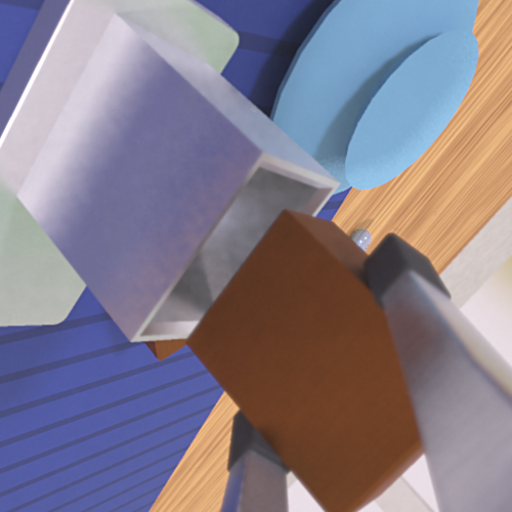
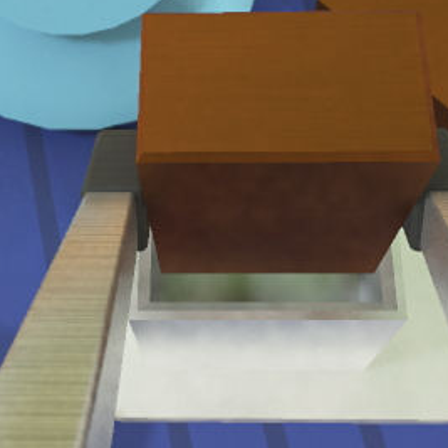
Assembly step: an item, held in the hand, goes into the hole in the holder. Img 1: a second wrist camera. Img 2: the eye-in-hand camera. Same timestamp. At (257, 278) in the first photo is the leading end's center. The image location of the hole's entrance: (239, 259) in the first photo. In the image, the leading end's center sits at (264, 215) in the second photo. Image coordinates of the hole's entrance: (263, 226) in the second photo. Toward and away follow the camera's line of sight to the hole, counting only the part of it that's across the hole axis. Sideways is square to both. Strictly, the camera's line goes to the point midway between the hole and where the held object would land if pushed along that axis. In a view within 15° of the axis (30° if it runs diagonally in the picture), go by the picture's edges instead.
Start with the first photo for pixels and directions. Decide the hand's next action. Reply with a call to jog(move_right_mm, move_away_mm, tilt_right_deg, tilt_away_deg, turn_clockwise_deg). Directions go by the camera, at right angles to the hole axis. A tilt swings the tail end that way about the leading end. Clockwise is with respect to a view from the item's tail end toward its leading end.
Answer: jog(0.0, 0.3, 0, 0, 0)

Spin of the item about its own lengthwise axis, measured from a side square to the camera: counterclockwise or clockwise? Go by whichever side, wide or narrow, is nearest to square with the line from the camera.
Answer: counterclockwise
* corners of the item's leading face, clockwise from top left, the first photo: (282, 210), (325, 221), (238, 333), (188, 336)
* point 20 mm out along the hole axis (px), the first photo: (298, 322)
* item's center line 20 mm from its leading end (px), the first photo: (319, 343)
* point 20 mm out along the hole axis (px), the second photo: (269, 185)
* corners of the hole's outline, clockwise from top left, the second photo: (153, 160), (371, 158), (385, 299), (148, 299)
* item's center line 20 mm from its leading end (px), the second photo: (271, 171)
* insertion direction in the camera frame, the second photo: [0.04, 0.44, 0.90]
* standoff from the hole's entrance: 6.4 mm
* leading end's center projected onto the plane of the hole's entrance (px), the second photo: (263, 228)
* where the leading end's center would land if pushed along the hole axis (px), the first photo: (239, 258)

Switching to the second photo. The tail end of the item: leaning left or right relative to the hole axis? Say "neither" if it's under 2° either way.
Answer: neither
